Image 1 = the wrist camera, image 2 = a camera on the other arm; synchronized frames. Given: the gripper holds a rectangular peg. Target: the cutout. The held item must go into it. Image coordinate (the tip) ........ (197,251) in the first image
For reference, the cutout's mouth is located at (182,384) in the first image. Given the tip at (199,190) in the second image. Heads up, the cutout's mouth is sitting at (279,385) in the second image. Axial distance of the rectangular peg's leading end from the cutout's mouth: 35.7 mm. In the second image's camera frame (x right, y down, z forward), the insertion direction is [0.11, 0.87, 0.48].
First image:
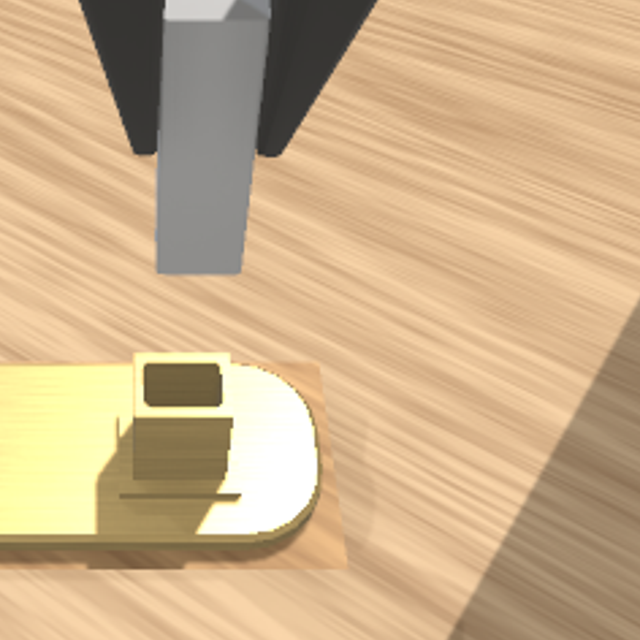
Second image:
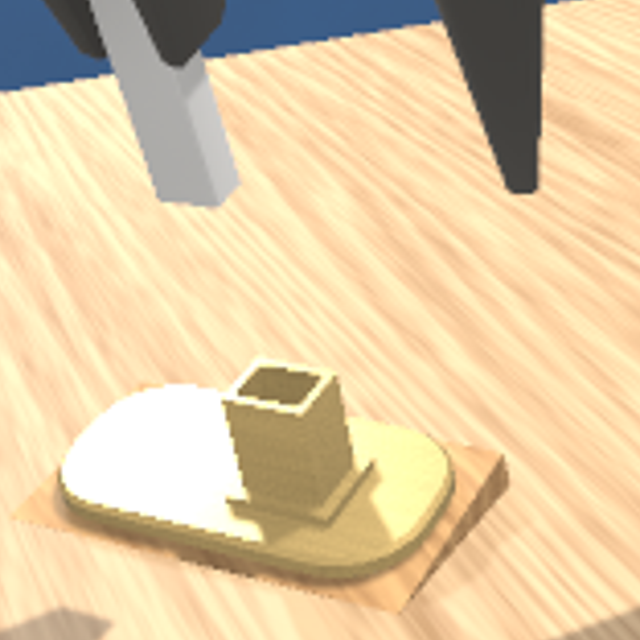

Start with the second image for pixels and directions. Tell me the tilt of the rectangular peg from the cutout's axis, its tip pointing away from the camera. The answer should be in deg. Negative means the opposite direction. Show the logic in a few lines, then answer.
Tip at (199,190)
20 mm back along its center line: (155,55)
If it were straight, that would be at (165,48)
The difference has a component of 4.2 px towards the camera
At about 3.36 px/mm, that's 4.2 / 3.36 = 1.2 mm
Its back end leans asin(1.2 / 20) = 3° that way, so its tip points away from the camera
Final answer: +3
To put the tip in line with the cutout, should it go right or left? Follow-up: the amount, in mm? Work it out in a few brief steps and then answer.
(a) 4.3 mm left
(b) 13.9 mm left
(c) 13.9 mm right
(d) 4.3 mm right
Tip at (199,190), cutout at (279,385)
Gap along the axis ≈ 35.7 mm
Pushed straight in, it lands at (253,415)
Its miss has a component of 31.8 px left
Scale that way ≈ 7.33 px/mm
Offset = 31.8 / 7.33 = 4.3 mm
Final answer: d
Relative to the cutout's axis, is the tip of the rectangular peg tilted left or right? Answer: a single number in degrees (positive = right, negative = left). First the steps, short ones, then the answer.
Tip at (199,190)
20 mm back along its center line: (155,55)
If it were straight, that would be at (165,48)
The difference has a component of 11.2 px left
At about 8.46 px/mm, that's 11.2 / 8.46 = 1.3 mm
Its back end leans asin(1.3 / 20) = 4° that way, so its tip points right
Final answer: +4
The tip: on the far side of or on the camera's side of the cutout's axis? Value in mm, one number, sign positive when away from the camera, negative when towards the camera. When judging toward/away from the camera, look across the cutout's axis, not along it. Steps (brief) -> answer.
The second image: tip at (199,190), cutout at (279,385)
The first image: tip at (197,251), cutout at (182,384)
Let g be the gap along the axis, d the offset away from the second image's camera, and s the offset to the right in the second image
s ≈ -4.3 mm
In the second image it looks 26.0 mm out along the axis: 0.82 g + 0.58 d + 0.01 s = 26.0
In the first image it looks 0.7 mm across the axis (right is positive): -0.7 d + 0.71 s = 0.7
Solving: g = 35.6 mm, d = -5.4 mm
Final answer: -5.4
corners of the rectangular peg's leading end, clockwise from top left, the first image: (155,229), (238,229), (241,274), (155,274)
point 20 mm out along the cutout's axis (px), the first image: (188,291)
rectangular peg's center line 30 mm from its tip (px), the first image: (210,65)
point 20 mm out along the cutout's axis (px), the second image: (251,265)
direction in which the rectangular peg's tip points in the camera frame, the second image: [0.16, 0.82, 0.55]
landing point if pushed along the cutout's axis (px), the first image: (184,428)
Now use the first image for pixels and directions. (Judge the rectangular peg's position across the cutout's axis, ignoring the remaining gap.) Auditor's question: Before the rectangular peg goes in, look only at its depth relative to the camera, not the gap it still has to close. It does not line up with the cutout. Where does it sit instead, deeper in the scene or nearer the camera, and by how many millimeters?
Nearer the camera, 6.8 mm
